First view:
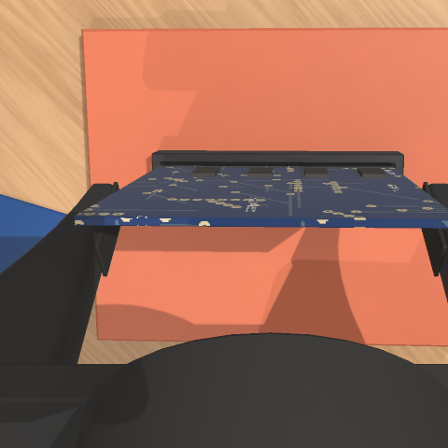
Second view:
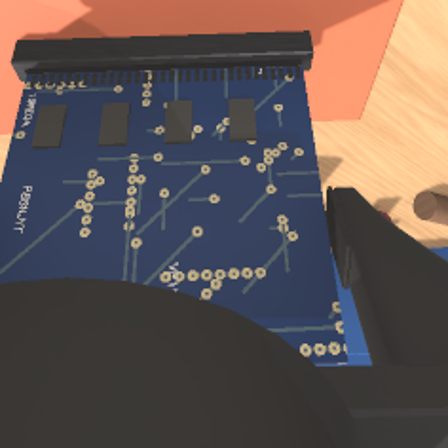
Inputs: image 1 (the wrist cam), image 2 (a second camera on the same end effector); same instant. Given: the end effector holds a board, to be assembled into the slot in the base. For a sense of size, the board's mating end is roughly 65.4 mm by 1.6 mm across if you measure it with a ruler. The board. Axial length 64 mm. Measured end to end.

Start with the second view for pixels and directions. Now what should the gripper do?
It's lined up and straight, so guide it straight in.

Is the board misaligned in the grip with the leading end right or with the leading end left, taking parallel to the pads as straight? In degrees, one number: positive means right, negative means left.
-2.0
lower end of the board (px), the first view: (275, 168)
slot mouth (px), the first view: (276, 167)
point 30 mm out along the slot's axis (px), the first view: (272, 185)
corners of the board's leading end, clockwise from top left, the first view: (163, 165), (388, 166), (388, 172), (164, 171)
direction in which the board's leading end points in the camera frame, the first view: [0.03, -0.16, 0.99]
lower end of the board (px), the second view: (166, 71)
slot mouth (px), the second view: (165, 67)
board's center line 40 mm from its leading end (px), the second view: (159, 233)
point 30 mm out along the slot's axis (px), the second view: (161, 180)
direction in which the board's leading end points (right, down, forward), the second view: [-0.05, -0.81, 0.59]
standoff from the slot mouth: 1.4 mm
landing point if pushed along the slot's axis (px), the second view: (166, 66)
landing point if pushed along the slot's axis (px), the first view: (275, 168)
